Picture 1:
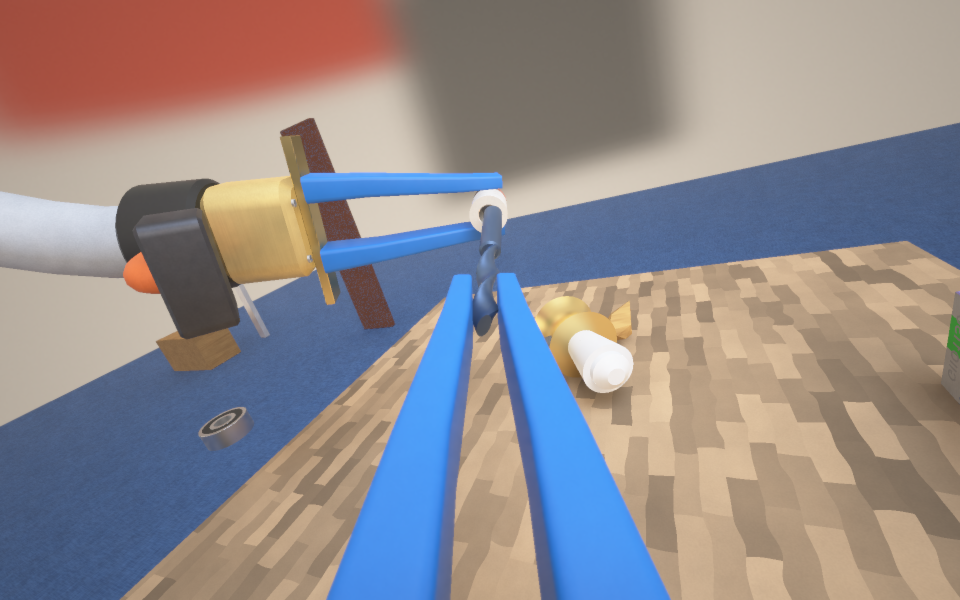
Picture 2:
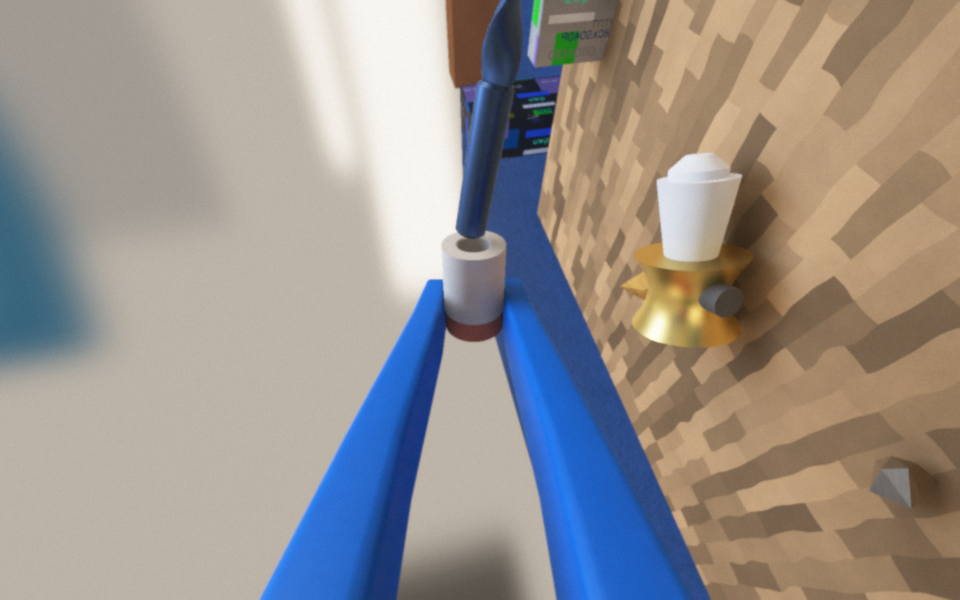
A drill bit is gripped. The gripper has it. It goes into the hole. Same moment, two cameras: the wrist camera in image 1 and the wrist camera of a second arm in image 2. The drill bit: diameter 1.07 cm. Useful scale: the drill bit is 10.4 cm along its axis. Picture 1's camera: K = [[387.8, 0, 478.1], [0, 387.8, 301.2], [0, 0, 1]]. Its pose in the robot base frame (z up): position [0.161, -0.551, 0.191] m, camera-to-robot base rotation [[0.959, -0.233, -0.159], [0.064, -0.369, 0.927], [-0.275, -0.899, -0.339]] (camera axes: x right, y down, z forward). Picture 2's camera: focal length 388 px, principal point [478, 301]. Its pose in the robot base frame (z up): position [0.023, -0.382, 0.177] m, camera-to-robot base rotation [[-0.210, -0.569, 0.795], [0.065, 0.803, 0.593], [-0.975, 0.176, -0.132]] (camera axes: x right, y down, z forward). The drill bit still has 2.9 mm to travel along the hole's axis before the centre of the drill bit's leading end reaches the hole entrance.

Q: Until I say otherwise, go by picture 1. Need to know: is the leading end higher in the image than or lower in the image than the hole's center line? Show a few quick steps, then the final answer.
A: Leading end at [493, 213], hole at [488, 215]
Gap along the axis ≈ 2.9 mm
Pushed straight in, it lands at [493, 212]
Its miss has a component of 2.6 px up in the image
Scale that way ≈ 1.69 px/mm
Offset = 2.6 / 1.69 = 1.5 mm
So: Higher
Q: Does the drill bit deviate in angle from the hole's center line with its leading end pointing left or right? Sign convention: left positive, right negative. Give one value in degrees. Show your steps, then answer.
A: Leading end at [493, 213]
50 mm back along its center line: [489, 254]
If it were straight, that would be at [491, 237]
The difference has a component of 1.9 px left
At about 2.11 px/mm, that's 1.9 / 2.11 = 0.9 mm
Its rear end leans asin(0.9 / 50) = 1° that way, so its leading end points right
So: -1
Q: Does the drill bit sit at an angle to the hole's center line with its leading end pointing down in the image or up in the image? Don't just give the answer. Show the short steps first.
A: Leading end at [493, 213]
50 mm back along its center line: [489, 254]
If it were straight, that would be at [491, 237]
The difference has a component of 17.7 px down in the image
At about 2.03 px/mm, that's 17.7 / 2.03 = 8.7 mm
Its rear end leans asin(8.7 / 50) = 10° that way, so its leading end points up in the image
So: Up
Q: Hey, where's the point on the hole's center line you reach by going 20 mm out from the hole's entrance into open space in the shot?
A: [487, 223]
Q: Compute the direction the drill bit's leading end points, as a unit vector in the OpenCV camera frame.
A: [0.06, -0.58, 0.81]
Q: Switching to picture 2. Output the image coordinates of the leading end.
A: [469, 232]
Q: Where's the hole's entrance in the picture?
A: [473, 243]
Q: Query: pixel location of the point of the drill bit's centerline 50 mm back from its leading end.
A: [498, 70]
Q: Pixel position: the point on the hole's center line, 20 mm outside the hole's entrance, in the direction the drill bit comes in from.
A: [473, 187]
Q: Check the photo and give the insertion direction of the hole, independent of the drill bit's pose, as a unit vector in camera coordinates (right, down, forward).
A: [0.00, 0.81, 0.58]
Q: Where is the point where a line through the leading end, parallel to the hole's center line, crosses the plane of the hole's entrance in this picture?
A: [469, 240]
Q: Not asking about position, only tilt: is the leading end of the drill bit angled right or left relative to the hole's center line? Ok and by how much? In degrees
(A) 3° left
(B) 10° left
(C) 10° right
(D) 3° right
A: B
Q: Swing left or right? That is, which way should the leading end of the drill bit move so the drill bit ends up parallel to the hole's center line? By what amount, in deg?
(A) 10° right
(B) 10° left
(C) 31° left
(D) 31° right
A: A
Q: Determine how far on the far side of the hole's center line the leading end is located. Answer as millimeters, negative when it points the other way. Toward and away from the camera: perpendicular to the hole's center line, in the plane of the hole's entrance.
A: 2.9
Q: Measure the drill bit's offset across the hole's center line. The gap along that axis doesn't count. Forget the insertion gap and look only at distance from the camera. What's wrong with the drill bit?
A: Too far from the camera.
